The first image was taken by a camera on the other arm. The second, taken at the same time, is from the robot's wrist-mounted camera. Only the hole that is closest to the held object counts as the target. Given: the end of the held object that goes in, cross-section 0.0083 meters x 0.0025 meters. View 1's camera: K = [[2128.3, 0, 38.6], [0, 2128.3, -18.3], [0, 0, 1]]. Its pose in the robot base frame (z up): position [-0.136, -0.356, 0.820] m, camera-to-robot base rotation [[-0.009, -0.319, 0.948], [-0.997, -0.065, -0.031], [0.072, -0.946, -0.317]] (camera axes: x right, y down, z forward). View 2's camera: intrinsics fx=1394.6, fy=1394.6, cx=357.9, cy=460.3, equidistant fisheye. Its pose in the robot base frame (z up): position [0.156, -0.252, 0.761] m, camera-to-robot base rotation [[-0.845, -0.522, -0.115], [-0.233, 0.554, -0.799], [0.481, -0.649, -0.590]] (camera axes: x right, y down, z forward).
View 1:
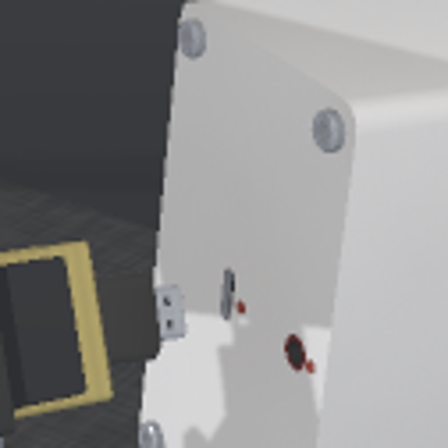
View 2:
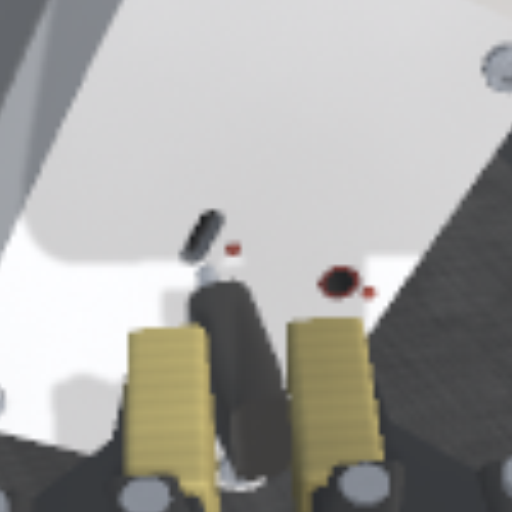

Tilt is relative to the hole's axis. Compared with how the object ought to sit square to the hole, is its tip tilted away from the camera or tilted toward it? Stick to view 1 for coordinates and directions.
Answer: Away from the camera
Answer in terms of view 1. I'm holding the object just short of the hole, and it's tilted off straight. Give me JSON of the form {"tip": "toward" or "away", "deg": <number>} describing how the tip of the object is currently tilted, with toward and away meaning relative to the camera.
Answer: {"tip": "away", "deg": 8}
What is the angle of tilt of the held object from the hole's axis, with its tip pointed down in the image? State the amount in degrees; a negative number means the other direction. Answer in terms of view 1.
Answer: 2
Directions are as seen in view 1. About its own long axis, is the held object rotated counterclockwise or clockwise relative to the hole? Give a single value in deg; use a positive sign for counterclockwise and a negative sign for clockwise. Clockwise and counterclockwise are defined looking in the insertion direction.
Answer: 28
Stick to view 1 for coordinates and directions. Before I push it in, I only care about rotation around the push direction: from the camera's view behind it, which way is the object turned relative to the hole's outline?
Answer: Counterclockwise
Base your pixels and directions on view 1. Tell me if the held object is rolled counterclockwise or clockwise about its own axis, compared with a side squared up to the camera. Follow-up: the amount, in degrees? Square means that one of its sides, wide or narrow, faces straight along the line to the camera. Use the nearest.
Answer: Can't tell exactly from this view: probably between 21 degrees clockwise and 10 degrees counterclockwise. I'd look again from closer, or from another side.
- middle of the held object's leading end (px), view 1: (180, 311)
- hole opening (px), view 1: (227, 294)
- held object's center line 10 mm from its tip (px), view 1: (128, 317)
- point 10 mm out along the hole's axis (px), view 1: (172, 304)
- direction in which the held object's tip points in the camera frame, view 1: [0.83, -0.02, 0.56]
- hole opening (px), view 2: (201, 238)
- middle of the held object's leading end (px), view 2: (207, 290)
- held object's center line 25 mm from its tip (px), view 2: (257, 427)
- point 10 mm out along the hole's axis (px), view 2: (207, 288)
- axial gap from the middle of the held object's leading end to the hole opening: 9 mm
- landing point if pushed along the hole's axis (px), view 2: (201, 246)
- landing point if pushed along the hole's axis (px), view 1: (228, 302)
